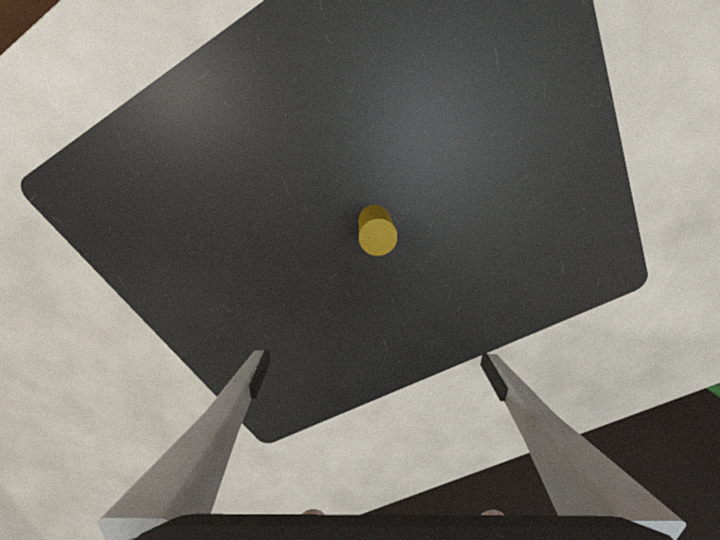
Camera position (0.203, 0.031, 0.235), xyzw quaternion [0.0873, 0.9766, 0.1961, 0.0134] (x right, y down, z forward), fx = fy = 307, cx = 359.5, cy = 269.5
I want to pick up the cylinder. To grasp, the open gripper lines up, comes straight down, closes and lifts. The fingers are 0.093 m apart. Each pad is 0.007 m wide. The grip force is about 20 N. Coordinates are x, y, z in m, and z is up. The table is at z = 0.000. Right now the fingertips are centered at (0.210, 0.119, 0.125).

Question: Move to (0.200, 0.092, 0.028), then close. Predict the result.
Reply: It's held firmly, and lifts cleanly.
